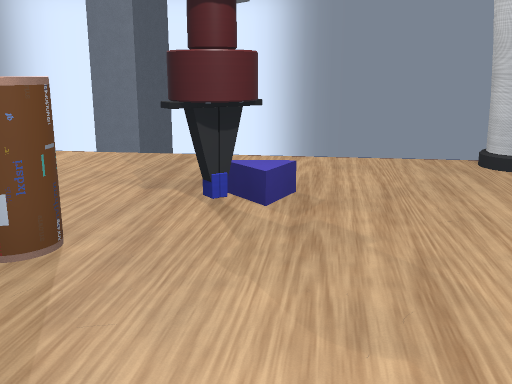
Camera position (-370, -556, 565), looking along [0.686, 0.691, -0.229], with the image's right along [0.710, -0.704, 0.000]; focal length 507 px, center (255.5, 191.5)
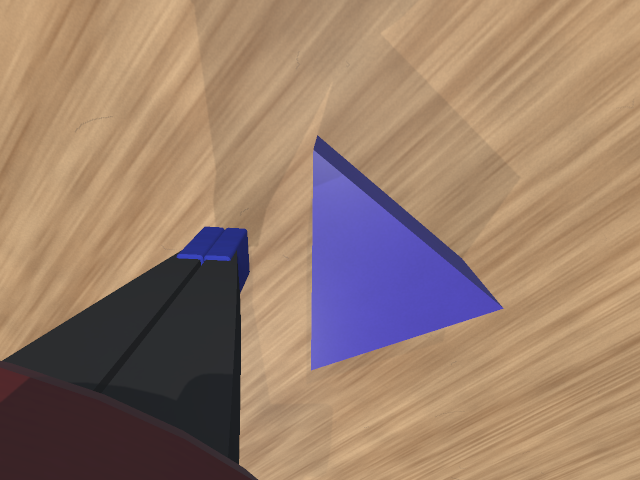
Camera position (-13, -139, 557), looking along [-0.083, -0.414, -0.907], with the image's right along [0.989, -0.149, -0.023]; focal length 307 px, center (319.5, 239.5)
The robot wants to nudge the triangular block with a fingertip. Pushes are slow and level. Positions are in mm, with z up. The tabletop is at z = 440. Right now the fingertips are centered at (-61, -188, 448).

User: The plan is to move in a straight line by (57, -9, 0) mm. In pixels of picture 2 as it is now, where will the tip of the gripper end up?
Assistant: (373, 252)

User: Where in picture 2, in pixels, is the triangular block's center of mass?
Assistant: (370, 262)

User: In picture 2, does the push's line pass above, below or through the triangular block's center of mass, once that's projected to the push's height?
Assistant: Through it

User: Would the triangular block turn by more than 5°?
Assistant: No.

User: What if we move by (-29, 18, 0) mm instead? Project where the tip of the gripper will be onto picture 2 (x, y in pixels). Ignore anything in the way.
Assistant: (142, 219)

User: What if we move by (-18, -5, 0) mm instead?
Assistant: (187, 266)

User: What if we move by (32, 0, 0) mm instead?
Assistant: (305, 240)

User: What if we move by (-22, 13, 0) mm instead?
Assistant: (163, 227)

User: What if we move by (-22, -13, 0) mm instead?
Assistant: (186, 283)
